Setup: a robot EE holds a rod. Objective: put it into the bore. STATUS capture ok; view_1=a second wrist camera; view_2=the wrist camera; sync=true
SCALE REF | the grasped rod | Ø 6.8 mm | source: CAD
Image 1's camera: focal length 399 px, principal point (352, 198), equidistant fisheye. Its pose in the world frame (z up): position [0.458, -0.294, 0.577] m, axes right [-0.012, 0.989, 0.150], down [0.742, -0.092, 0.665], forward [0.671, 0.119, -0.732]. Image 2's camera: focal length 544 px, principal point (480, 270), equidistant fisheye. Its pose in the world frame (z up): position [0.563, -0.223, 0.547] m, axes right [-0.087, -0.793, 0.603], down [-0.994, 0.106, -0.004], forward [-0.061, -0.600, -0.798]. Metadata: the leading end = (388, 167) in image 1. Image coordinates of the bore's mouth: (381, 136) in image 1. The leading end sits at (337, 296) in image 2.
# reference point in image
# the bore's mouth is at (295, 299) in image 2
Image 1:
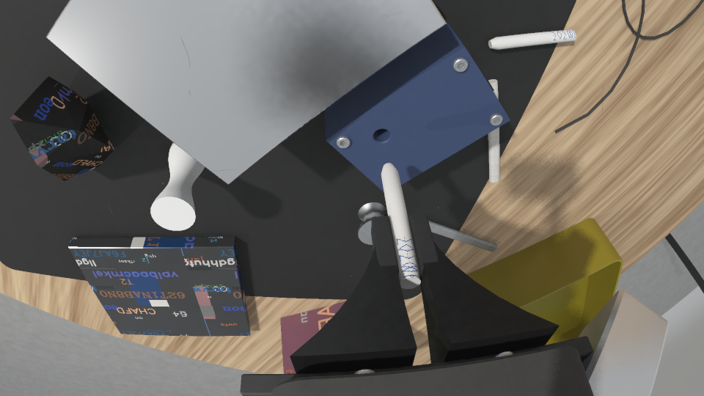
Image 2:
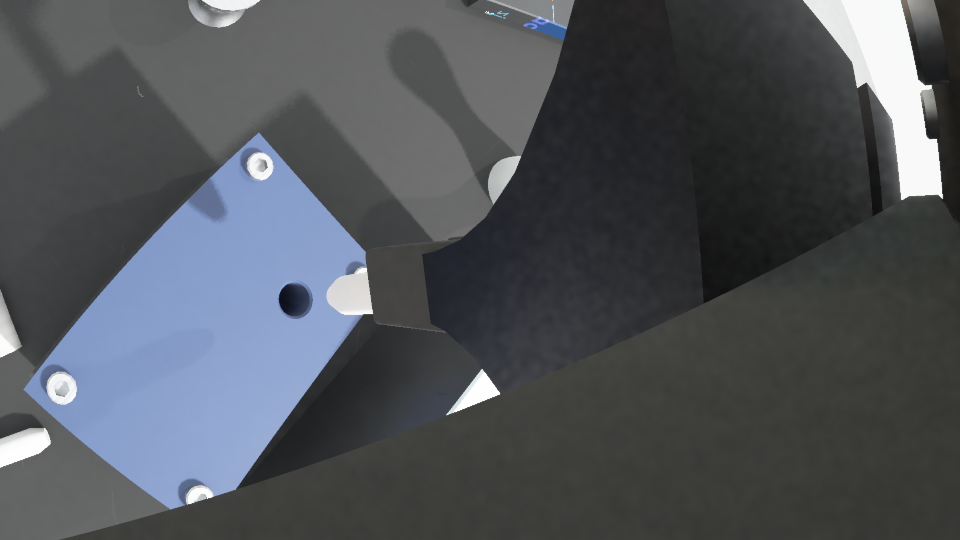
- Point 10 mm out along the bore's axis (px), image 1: (384, 150)
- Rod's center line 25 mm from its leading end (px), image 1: (397, 213)
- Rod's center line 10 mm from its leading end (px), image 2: (364, 293)
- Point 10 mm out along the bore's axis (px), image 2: (314, 297)
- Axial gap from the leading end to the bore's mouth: 20.5 mm
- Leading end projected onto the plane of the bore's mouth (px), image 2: (295, 300)
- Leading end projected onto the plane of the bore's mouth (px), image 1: (382, 135)
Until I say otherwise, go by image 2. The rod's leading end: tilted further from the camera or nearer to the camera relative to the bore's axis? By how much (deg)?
0 degrees
